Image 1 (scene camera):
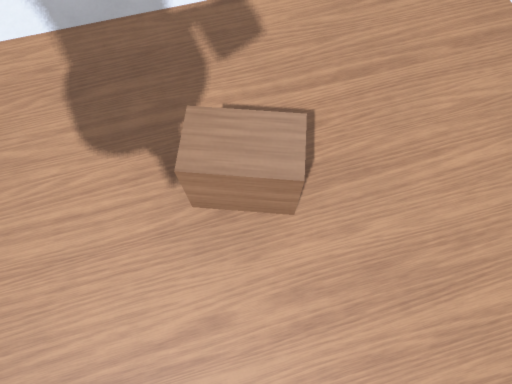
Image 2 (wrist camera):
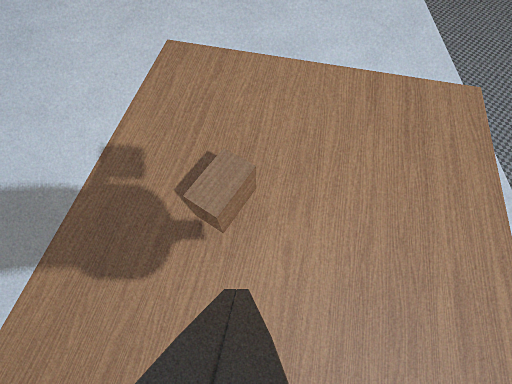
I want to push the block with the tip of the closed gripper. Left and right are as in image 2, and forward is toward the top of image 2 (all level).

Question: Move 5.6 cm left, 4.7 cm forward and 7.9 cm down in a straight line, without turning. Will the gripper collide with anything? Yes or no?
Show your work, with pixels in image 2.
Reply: Path of the gripper's tip: [236, 292] to [179, 239]
Height above the table: 10.8 cm to 3.0 cm
Nothing is in the way.
Answer: No
